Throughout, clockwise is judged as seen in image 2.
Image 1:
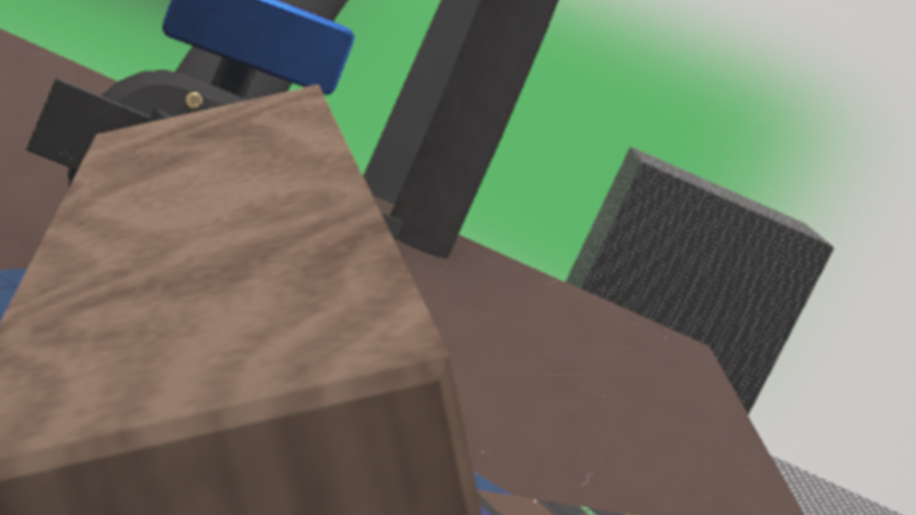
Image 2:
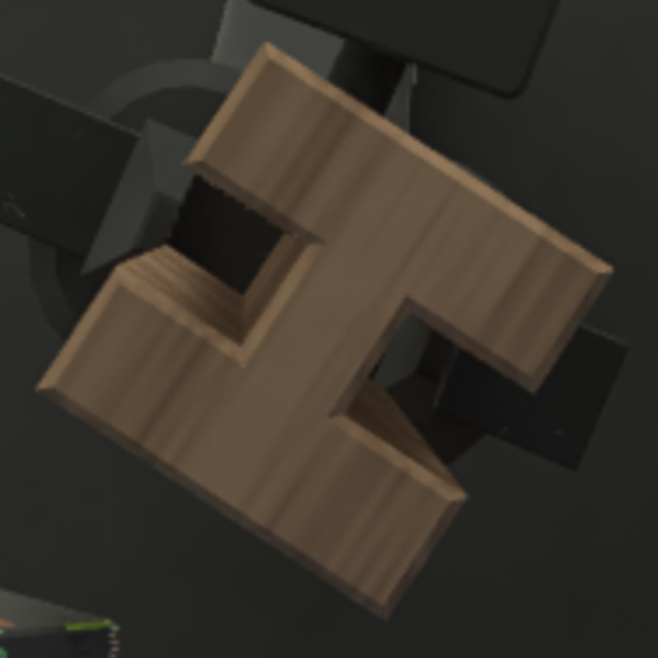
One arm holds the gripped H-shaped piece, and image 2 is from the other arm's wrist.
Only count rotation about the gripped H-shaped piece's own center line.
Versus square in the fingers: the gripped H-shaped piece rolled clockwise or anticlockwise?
Clockwise
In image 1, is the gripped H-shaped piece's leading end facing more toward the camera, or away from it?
Away
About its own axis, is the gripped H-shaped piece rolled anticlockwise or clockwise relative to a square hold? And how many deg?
Clockwise, 10.1°
